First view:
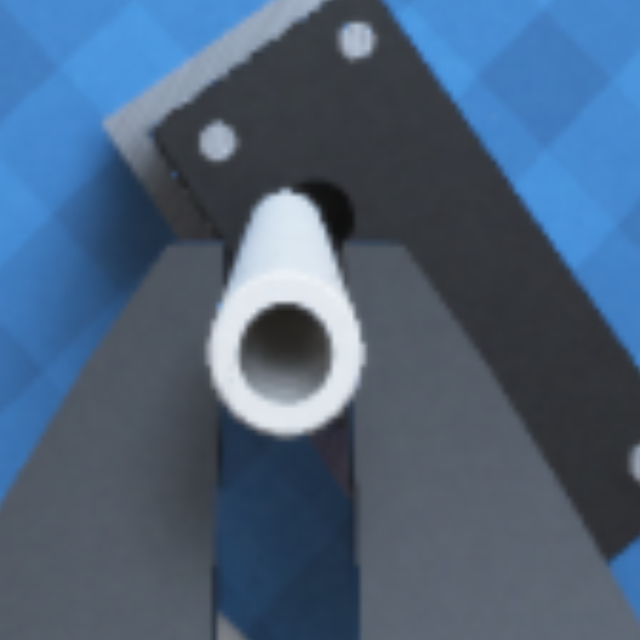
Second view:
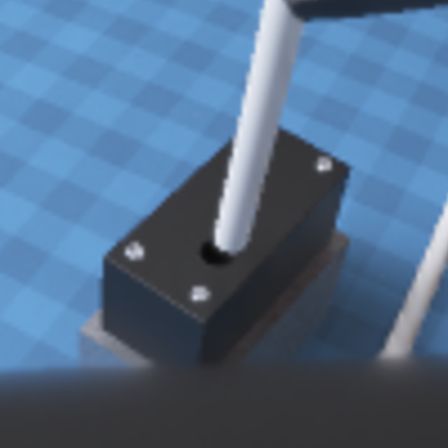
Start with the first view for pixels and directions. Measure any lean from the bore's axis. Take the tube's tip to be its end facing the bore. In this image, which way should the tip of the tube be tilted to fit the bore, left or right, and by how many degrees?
Left, 5 degrees
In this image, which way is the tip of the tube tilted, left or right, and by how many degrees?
Right, 5 degrees
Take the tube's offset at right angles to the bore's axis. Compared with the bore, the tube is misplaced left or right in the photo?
Left
